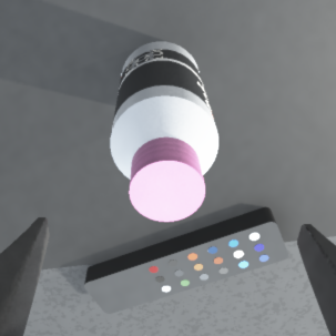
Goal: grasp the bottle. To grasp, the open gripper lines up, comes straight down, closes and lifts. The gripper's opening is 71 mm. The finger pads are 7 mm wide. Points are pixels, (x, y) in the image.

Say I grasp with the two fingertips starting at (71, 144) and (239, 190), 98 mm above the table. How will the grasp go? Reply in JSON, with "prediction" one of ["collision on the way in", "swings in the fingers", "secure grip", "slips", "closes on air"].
{"prediction": "secure grip"}
